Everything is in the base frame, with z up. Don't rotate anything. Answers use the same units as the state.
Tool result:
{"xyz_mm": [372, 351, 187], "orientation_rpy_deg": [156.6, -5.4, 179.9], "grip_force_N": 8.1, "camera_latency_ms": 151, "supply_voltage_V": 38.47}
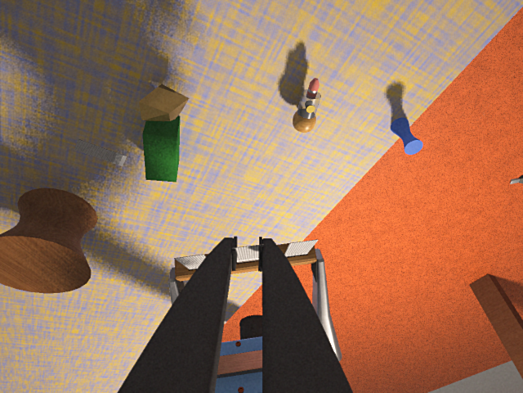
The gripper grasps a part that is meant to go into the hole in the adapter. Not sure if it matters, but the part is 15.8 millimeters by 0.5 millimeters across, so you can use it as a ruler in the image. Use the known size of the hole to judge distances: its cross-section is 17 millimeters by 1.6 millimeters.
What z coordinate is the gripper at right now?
187 mm
